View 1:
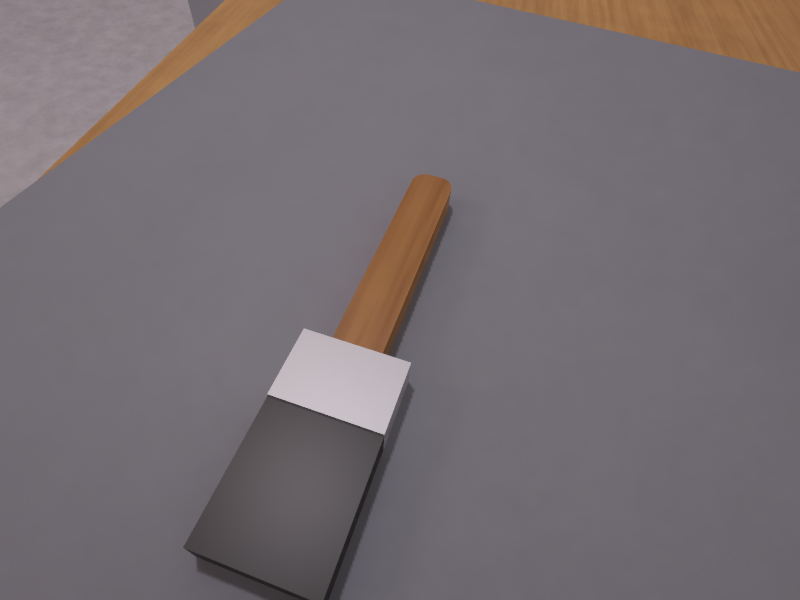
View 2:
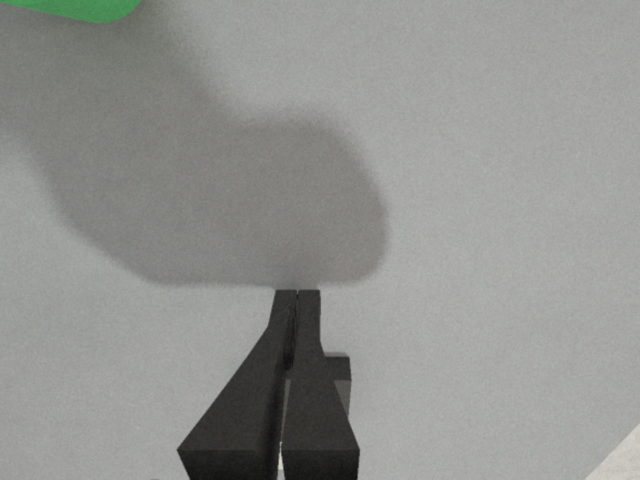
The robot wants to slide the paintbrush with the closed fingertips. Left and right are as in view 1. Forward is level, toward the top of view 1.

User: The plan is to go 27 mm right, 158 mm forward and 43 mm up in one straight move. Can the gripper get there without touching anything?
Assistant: Yes
